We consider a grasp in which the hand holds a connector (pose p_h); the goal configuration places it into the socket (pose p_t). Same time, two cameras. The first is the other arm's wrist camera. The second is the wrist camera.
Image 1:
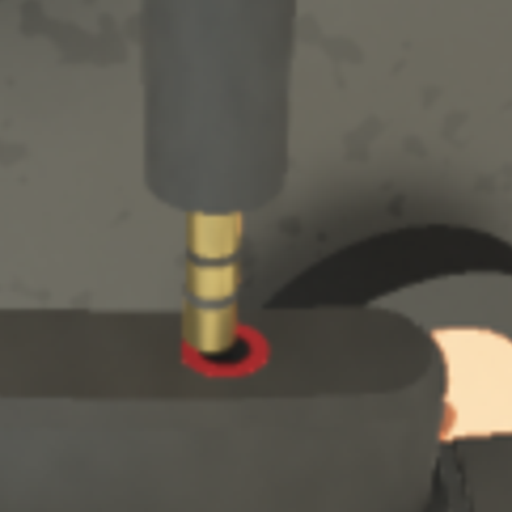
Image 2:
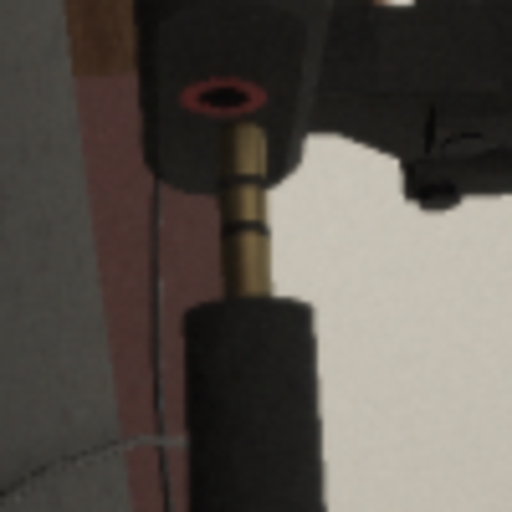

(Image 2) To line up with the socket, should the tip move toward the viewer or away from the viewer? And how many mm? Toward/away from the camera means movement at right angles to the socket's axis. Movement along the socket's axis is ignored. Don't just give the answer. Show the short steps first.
Image 2: tip at (240, 128), socket at (223, 97)
Image 1: tip at (209, 340), socket at (224, 349)
Let g be the gap along the axis, d the offset away from image 2's camera, and s the offset to the right in image 2
s ≈ 1.2 mm
In image 2 it looks 2.2 mm out along the axis: 0.91 g + 0.41 d = 2.2
In image 1 it looks -1.1 mm across the axis (right is positive): -1.0 d + 0.1 s = -1.1
Solving: g = 1.9 mm, d = 1.2 mm
Answer: 1.2 mm toward
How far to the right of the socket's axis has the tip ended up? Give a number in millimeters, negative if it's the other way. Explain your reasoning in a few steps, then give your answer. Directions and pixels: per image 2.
Tip at (240, 128), socket at (223, 97)
Gap along the axis ≈ 1.9 mm
Pushed straight in, it lands at (239, 104)
Its miss has a component of 16.4 px to the right
Scale that way ≈ 13.87 px/mm
Offset = 16.4 / 13.87 = 1.2 mm
Answer: 1.2
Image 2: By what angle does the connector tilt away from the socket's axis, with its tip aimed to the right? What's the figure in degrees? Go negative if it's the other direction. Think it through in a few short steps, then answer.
Tip at (240, 128)
20 mm back along its center line: (252, 398)
If it were straight, that would be at (241, 399)
The difference has a component of 11.1 px to the right
At about 15.02 px/mm, that's 11.1 / 15.02 = 0.7 mm
Its tail end leans asin(0.7 / 20) = 2° that way, so its tip points to the left
Answer: -2
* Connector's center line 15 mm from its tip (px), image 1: (215, 161)
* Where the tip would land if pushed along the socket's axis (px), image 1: (209, 360)
